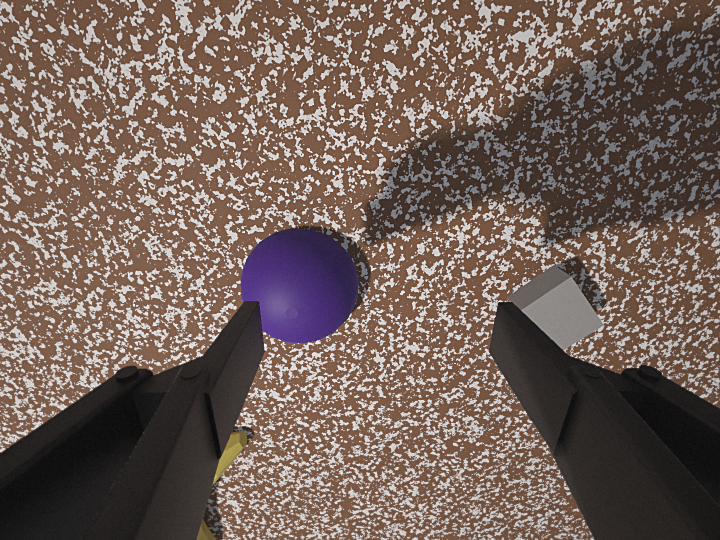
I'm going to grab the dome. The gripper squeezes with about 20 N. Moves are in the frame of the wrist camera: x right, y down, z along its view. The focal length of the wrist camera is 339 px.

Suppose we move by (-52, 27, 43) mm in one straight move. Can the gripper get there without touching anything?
Yes.
